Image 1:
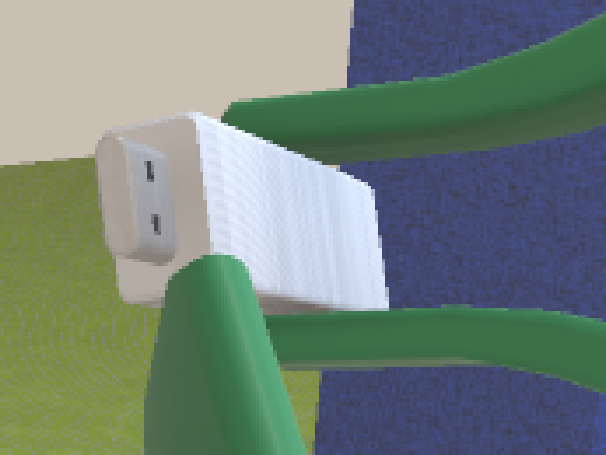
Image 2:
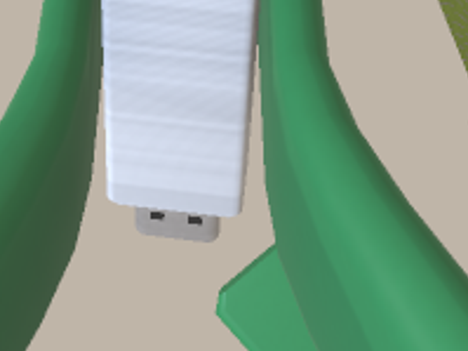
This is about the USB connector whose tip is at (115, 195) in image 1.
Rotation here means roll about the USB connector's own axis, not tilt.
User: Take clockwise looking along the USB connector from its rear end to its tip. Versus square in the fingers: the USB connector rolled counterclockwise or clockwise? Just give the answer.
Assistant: clockwise

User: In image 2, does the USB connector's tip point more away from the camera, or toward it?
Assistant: away

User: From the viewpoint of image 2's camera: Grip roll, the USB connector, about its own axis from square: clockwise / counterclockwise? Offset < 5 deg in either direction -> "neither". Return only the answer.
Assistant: clockwise

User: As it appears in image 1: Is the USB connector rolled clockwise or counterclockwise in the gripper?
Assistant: counterclockwise

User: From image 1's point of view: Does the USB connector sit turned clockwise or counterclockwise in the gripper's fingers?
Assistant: counterclockwise
